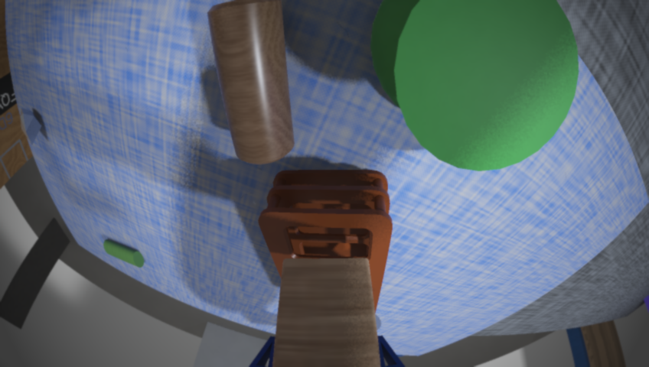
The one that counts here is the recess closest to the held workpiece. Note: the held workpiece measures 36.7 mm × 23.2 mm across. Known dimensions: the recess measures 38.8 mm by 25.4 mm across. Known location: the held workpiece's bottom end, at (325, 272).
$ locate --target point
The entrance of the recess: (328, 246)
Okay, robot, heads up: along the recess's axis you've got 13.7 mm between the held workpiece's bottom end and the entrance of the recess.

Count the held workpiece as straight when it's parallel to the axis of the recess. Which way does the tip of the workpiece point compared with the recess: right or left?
Left
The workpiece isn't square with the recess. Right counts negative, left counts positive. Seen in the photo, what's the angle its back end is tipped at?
-6°
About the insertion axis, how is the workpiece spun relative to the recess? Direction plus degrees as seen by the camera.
CW 4°
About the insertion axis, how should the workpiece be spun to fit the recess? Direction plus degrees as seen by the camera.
CCW 4°
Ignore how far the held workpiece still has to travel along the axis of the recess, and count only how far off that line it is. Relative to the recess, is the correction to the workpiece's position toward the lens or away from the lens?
Toward the lens
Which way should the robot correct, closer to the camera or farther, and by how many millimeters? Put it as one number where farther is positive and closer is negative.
-1.6 mm
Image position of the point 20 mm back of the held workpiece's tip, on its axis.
(326, 312)
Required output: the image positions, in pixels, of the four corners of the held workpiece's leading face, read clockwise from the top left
(282, 257), (369, 257), (363, 283), (288, 283)
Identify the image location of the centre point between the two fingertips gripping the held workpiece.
(326, 340)
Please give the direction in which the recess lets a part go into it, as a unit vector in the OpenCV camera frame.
[0.11, -0.64, 0.76]
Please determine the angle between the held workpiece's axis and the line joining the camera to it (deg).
59
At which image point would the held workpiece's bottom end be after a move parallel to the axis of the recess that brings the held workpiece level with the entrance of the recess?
(328, 248)
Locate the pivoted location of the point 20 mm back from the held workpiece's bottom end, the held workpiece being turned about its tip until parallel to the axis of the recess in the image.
(320, 312)
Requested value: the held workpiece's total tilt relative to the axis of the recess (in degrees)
6
